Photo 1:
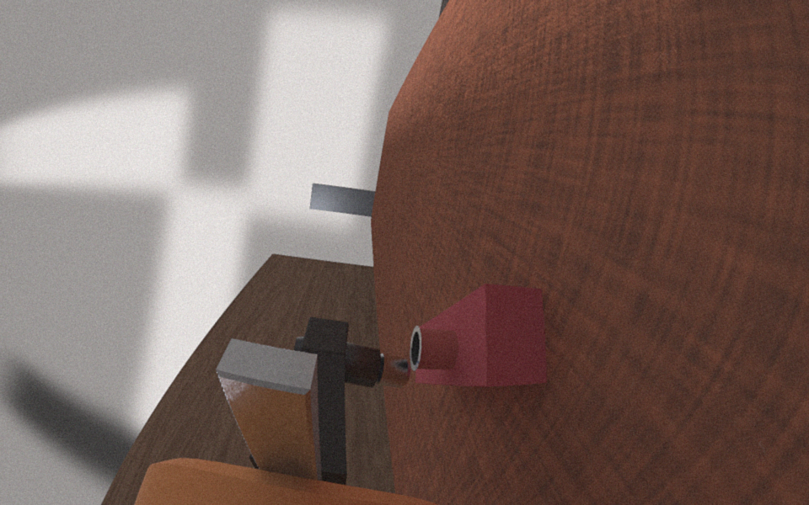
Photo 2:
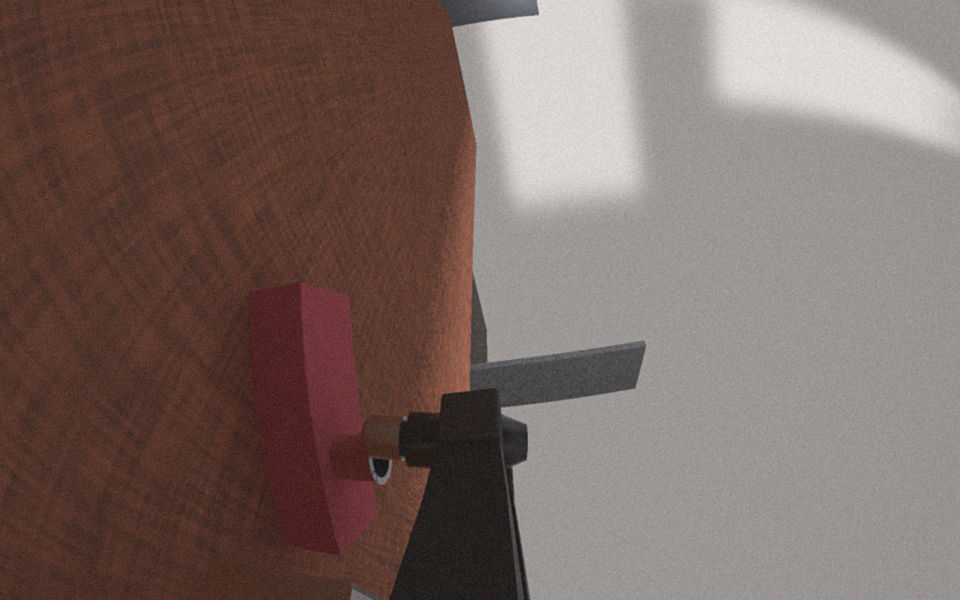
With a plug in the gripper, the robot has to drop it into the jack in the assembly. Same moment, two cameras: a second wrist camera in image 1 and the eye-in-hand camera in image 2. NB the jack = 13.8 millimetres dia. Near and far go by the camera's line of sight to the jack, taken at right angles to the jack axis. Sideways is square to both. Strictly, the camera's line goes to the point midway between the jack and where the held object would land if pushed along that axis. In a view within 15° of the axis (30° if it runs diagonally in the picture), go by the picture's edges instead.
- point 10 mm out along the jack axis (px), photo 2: [409, 457]
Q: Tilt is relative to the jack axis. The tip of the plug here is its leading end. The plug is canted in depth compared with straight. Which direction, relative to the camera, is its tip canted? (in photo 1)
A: Away from the camera
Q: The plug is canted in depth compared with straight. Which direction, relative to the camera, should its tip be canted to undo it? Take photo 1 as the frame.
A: Toward the camera
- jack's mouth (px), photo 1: [415, 348]
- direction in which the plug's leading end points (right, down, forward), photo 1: [0.93, 0.26, 0.24]
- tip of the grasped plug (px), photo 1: [406, 373]
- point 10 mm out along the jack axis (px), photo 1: [390, 346]
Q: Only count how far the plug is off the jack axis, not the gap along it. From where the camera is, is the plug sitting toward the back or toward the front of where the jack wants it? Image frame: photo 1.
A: back
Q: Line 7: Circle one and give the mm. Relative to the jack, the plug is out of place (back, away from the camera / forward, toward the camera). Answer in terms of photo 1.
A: Back, away from the camera, 9.4 mm
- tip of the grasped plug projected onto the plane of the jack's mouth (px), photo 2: [363, 435]
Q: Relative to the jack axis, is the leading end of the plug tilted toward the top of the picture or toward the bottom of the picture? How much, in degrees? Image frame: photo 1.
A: down, 6°
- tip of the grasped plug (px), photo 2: [365, 435]
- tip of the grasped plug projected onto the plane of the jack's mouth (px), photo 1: [408, 373]
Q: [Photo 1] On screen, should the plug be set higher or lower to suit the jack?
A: higher
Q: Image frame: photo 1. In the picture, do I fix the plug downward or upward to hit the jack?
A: Fix it upward in the picture.
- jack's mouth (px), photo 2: [381, 457]
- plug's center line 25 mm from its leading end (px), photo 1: [348, 363]
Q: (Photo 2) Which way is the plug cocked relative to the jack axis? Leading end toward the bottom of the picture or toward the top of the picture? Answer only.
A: up
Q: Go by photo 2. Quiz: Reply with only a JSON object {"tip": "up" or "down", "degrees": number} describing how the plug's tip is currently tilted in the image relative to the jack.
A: {"tip": "up", "degrees": 6}
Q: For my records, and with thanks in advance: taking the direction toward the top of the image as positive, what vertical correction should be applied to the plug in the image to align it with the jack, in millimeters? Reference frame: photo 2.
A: -7.1 mm
